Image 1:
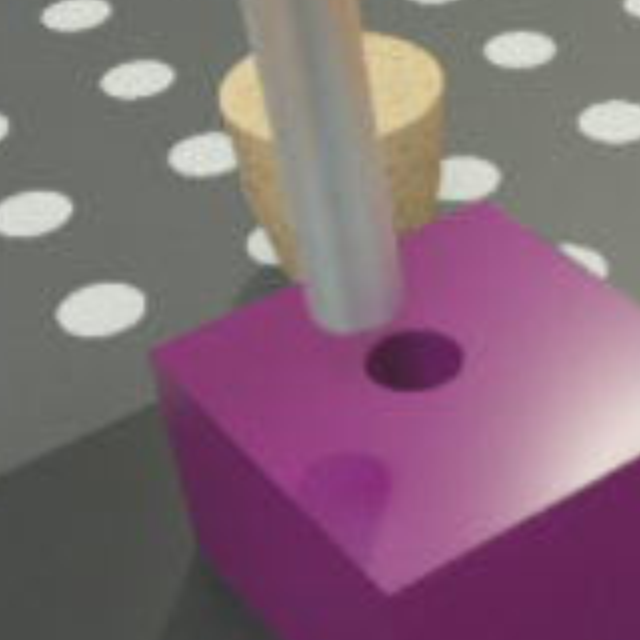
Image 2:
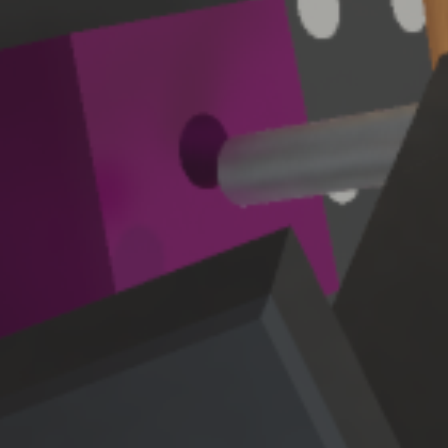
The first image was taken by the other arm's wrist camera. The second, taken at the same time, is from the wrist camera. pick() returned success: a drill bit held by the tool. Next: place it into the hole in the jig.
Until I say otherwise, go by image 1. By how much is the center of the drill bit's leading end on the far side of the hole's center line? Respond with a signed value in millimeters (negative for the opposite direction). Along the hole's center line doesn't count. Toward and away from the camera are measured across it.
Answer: -6.1

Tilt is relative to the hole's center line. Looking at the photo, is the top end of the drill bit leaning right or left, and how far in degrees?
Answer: Left, 3°

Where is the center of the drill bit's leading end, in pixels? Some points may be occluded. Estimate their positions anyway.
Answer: (358, 310)

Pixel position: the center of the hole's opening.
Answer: (414, 360)

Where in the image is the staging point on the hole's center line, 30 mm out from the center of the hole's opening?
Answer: (387, 106)

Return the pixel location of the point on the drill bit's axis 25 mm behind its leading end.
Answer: (314, 81)

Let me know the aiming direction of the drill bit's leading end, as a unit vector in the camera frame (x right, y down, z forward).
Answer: [0.07, 0.68, 0.73]

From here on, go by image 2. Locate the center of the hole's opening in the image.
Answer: (205, 151)

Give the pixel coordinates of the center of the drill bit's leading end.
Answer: (236, 171)

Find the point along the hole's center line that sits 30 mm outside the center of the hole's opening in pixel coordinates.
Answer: (371, 123)

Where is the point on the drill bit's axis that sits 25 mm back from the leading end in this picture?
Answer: (378, 148)

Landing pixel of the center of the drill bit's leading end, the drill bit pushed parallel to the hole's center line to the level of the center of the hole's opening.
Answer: (173, 181)

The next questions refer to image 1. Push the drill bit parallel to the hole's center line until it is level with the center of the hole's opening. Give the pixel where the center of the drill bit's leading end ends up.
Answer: (370, 401)
